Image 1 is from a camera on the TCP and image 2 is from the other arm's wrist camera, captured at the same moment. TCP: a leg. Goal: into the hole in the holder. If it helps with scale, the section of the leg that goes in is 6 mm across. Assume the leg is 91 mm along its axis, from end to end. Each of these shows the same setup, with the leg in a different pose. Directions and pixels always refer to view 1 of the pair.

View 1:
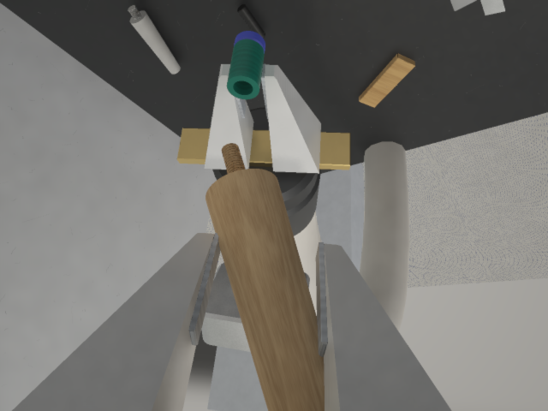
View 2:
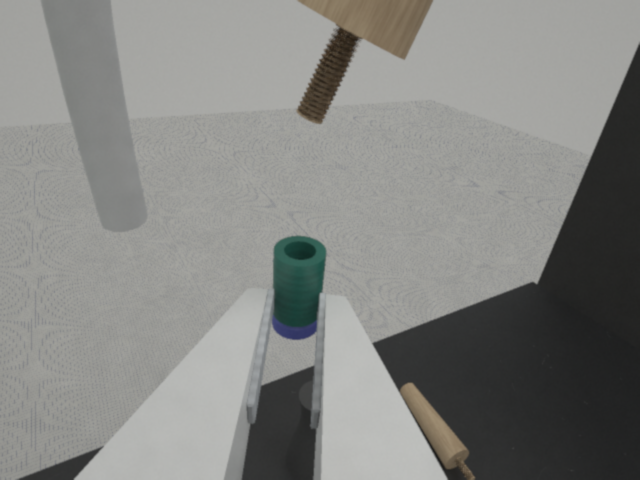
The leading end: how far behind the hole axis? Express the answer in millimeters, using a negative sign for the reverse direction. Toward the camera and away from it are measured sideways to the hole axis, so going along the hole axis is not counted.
-3.9
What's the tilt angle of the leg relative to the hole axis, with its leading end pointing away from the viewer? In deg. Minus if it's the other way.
9.7

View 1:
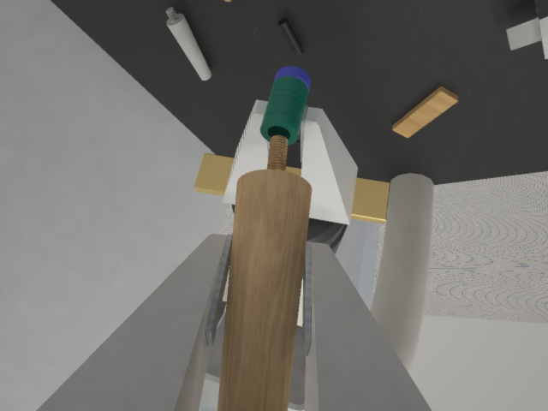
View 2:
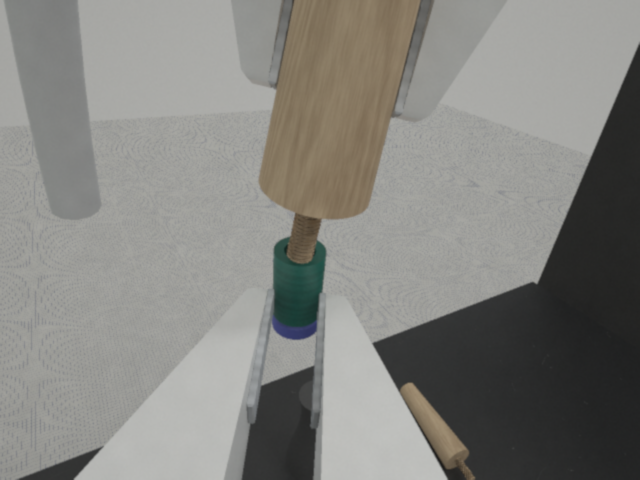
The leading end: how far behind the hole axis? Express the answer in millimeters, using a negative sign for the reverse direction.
2.7
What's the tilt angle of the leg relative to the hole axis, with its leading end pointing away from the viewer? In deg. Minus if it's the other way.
0.0

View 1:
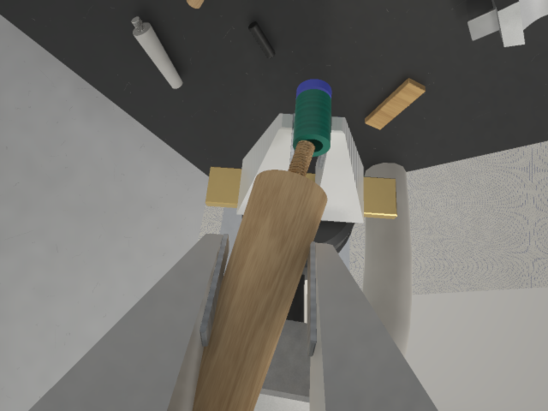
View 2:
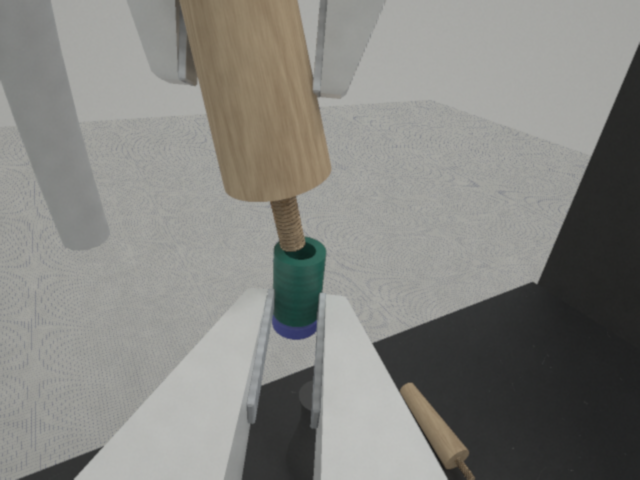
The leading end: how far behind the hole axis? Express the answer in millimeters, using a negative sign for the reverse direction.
-1.1
